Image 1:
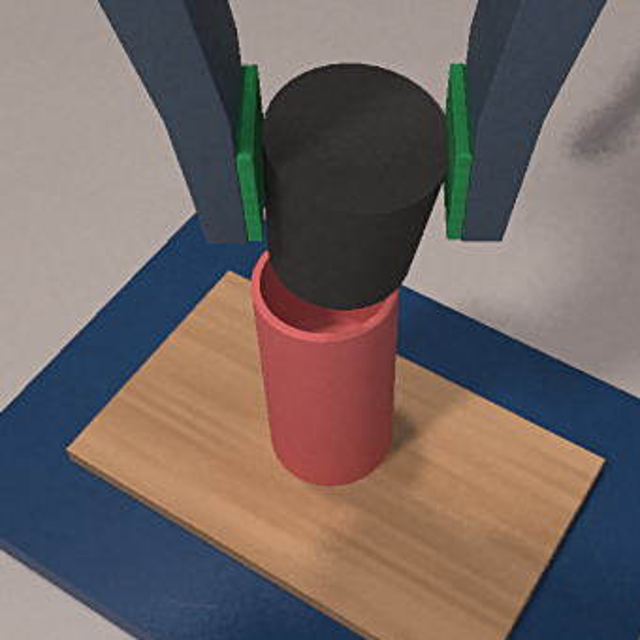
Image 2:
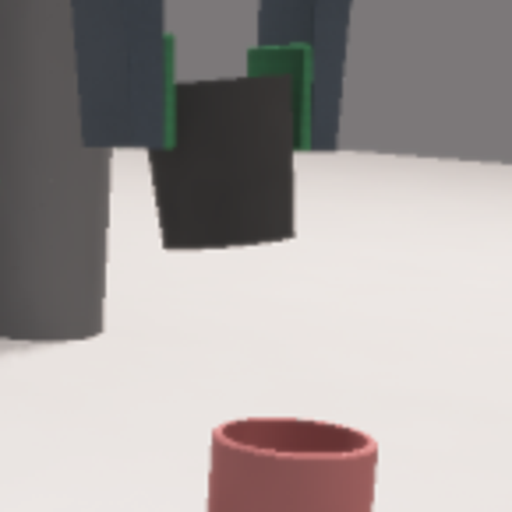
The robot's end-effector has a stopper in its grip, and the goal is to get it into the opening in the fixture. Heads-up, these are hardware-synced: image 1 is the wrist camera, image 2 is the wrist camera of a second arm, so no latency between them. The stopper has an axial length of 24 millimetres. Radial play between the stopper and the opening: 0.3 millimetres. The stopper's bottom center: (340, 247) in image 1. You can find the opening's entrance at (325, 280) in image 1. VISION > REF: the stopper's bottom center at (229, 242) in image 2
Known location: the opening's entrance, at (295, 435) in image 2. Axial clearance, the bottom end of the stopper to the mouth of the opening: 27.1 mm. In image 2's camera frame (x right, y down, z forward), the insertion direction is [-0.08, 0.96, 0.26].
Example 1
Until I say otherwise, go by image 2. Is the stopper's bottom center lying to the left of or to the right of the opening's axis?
Left
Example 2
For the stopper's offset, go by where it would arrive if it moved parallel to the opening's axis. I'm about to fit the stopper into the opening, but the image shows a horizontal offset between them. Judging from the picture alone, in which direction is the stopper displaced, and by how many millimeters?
Left, 12 mm.
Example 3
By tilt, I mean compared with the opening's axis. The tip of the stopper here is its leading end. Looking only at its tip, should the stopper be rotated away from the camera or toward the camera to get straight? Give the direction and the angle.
Away from the camera, 2°
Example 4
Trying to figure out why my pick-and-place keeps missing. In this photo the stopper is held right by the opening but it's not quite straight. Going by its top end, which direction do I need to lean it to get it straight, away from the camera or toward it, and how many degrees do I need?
Toward the camera, 2°
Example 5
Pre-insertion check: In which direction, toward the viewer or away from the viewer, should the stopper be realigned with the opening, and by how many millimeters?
Toward the viewer, 11 mm
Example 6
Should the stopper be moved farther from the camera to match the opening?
No
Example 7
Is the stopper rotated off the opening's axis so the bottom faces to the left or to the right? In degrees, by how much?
Right, 9°
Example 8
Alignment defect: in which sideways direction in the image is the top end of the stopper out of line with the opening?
Left
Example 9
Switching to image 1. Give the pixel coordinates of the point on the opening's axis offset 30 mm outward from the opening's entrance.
(319, 151)
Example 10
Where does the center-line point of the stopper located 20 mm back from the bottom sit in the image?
(354, 157)
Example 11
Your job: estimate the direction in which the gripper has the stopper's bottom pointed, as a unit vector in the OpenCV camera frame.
[-0.11, 0.47, 0.87]
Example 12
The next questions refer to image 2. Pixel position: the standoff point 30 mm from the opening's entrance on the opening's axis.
(311, 238)
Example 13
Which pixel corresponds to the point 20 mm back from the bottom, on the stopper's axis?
(217, 109)
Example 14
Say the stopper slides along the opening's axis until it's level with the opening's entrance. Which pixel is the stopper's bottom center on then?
(218, 413)
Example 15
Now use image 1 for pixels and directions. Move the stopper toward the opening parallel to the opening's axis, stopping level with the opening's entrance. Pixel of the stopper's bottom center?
(342, 358)
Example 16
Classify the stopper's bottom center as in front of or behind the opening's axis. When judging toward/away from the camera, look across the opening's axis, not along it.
In front
